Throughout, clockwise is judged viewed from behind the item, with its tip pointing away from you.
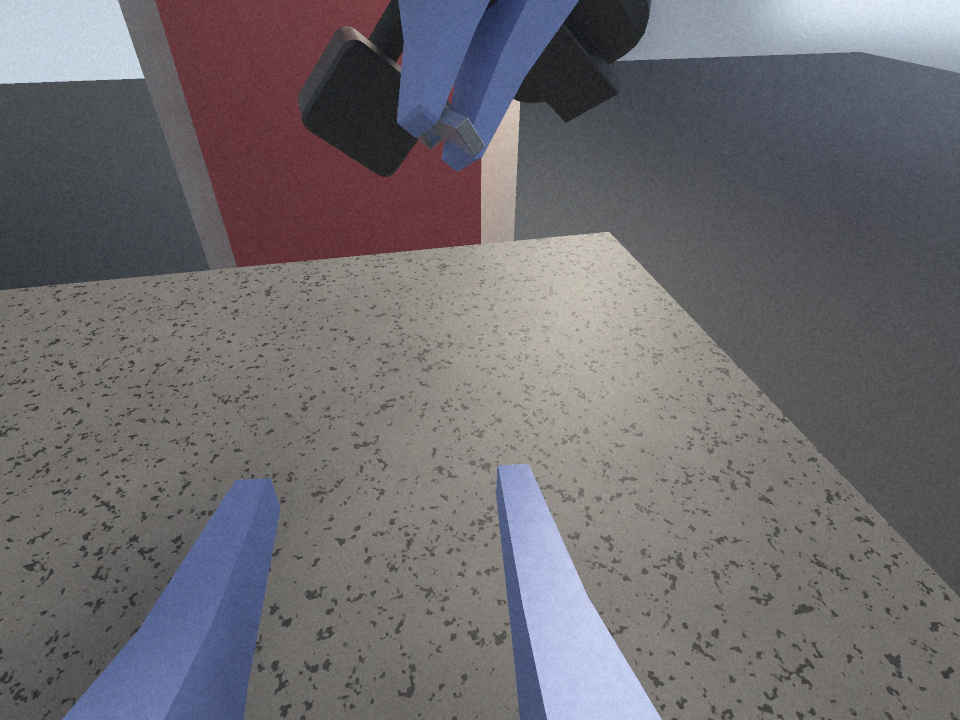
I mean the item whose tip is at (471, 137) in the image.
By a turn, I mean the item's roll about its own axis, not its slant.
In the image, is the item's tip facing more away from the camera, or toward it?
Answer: toward
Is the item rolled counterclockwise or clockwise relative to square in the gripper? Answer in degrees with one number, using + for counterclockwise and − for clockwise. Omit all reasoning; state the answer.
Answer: 15
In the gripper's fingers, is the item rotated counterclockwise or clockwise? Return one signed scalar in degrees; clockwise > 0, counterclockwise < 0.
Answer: -15
